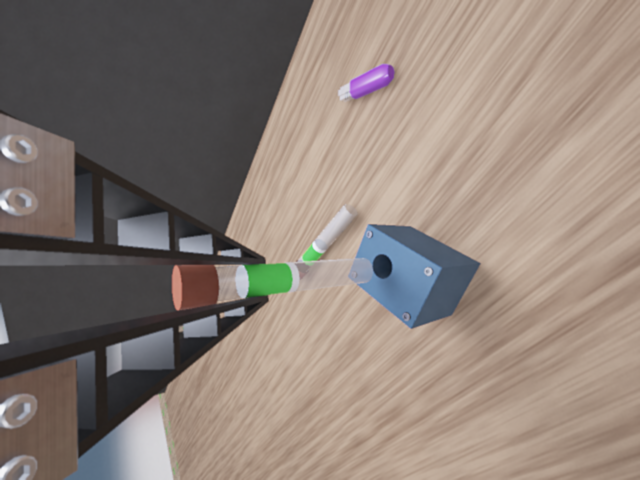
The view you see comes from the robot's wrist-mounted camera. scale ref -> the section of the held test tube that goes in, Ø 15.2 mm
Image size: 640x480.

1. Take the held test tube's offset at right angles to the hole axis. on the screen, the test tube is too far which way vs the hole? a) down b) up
a

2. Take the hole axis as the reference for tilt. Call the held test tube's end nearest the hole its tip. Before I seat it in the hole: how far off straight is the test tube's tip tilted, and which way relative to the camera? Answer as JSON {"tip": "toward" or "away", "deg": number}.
{"tip": "toward", "deg": 3.8}

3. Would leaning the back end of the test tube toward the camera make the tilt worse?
No

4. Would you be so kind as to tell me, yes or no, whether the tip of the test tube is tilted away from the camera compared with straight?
No

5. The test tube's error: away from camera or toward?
Away from the camera.

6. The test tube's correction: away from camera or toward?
Toward the camera.

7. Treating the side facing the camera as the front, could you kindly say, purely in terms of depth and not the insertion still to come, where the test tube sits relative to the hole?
Behind it
